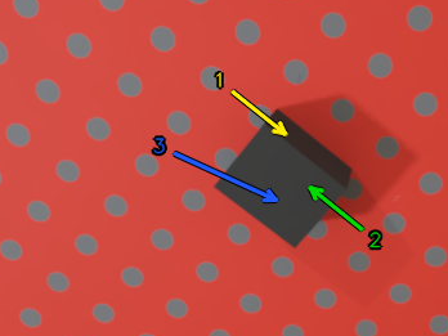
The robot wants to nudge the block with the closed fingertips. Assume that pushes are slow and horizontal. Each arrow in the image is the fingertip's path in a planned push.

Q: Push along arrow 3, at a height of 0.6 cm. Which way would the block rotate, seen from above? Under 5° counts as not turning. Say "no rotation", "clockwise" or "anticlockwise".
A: anticlockwise
